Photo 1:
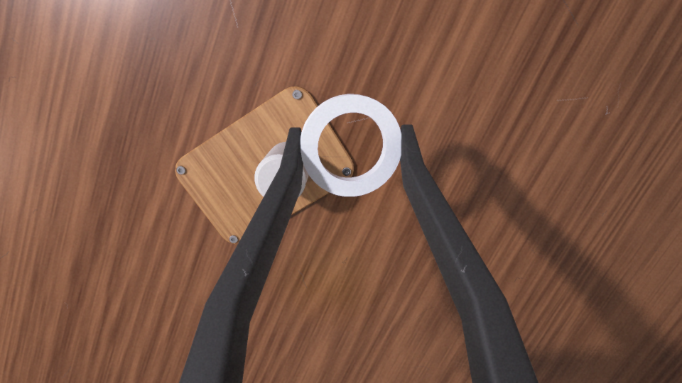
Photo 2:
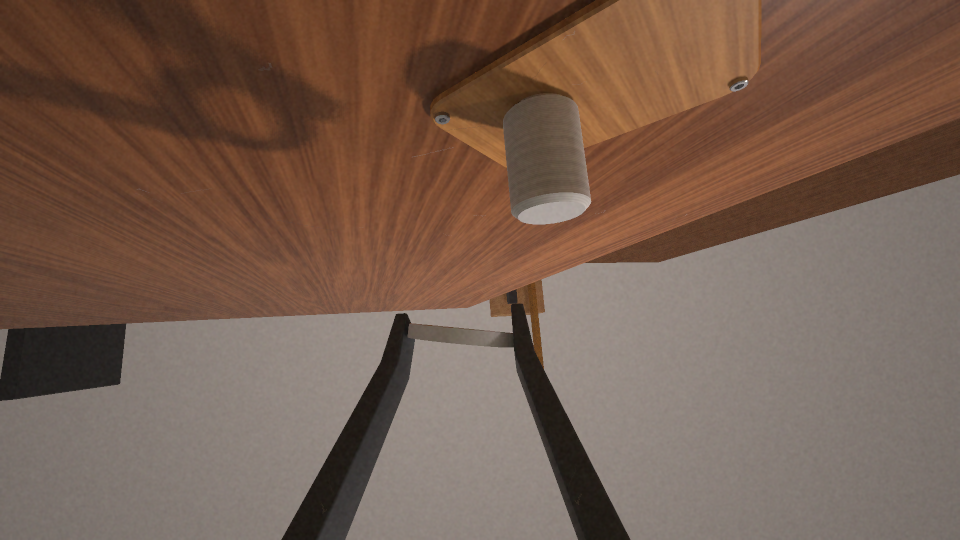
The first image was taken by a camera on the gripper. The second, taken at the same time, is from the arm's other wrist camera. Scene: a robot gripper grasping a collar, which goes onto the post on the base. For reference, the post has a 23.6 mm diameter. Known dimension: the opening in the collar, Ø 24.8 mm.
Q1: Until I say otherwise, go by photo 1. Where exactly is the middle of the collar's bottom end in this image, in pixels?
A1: [350, 145]
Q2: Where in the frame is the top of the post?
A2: [279, 180]
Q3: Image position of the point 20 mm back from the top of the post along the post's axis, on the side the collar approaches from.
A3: [271, 194]
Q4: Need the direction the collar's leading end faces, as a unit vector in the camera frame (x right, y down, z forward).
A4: [-0.15, -0.29, 0.94]
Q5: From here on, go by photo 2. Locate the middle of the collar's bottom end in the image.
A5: [462, 328]
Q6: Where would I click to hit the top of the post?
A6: [551, 214]
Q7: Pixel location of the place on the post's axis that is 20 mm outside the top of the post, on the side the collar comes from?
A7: [558, 279]
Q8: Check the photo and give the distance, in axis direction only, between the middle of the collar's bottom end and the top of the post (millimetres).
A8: 30.7 mm
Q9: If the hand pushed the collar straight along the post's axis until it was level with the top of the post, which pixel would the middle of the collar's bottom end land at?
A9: [456, 243]
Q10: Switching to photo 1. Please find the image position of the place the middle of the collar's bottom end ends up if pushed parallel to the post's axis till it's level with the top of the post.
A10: [349, 130]
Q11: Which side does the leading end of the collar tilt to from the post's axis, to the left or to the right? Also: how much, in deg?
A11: Left, 10°
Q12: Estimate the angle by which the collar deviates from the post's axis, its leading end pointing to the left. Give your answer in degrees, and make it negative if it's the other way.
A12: 10
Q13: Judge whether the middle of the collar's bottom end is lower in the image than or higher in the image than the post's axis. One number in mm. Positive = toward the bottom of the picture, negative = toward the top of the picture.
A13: -22.9
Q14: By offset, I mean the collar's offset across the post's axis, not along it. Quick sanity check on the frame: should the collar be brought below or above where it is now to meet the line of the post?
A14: Below
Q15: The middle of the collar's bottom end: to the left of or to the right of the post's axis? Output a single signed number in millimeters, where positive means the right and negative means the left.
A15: 31.8
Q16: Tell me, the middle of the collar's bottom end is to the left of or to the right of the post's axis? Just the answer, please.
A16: Right
